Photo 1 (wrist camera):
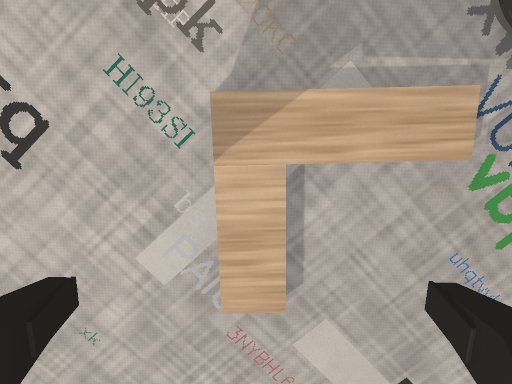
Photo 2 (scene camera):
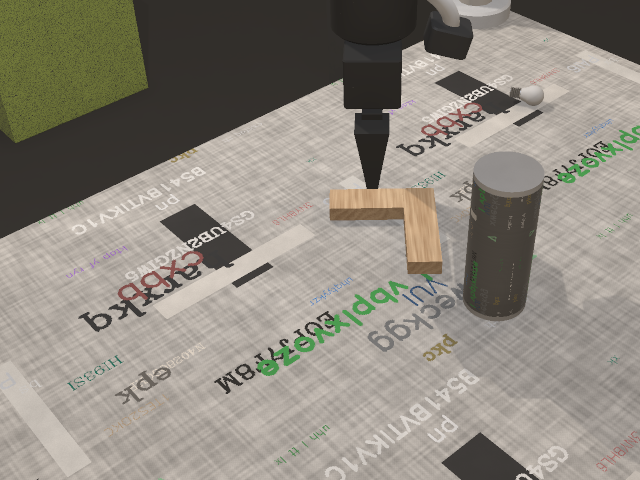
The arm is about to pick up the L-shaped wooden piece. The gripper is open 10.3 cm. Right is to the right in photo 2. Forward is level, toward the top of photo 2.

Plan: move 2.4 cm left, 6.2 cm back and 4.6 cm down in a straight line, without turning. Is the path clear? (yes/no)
yes
